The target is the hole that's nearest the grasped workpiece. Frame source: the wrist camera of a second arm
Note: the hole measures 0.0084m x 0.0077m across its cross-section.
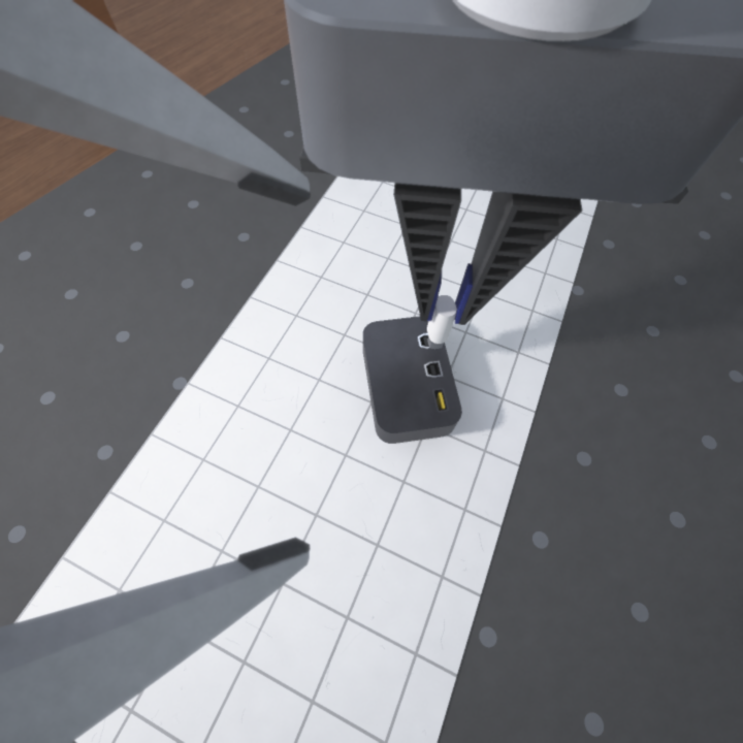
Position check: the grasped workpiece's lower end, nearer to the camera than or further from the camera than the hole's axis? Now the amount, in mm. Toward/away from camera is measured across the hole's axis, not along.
0.4 mm nearer

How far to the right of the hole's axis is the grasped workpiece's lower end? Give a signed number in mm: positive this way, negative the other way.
5.0

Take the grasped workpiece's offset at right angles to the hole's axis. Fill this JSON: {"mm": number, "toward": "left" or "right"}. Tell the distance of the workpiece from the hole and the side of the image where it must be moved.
{"mm": 5.0, "toward": "left"}
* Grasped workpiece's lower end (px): (434,343)
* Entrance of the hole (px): (426,340)
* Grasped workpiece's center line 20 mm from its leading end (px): (439,325)
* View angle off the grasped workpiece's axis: 32 deg
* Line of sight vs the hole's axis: 32 deg
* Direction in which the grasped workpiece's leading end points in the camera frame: [-0.02, 0.45, 0.89]
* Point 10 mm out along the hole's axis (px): (428,332)
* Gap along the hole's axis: 0.2 mm
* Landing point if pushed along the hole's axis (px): (434,343)
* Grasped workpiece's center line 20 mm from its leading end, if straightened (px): (439,325)
